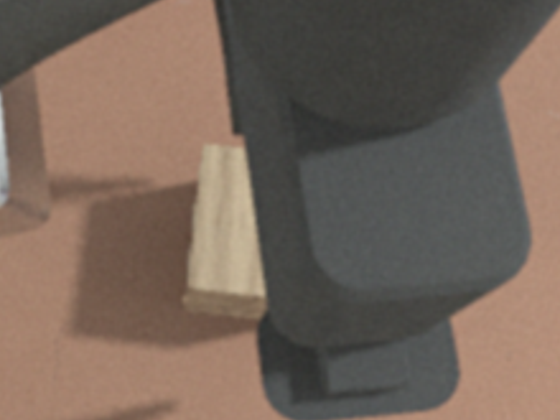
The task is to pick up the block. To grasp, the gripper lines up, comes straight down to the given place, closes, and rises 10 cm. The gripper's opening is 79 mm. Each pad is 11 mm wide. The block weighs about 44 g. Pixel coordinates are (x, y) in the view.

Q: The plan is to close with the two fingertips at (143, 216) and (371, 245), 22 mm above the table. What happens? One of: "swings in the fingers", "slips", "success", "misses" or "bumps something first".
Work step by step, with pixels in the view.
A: Way in: clear.
The fingers overlap it by 15 mm from their tips.
Width at the pads: 39 mm
Once gripped, the pads press on it head-on.
Weight: about 44 g
Center of mass: (249, 236), 2 mm horizontally from the middle of where it's gripped
The pads can hold that.
Answer: success
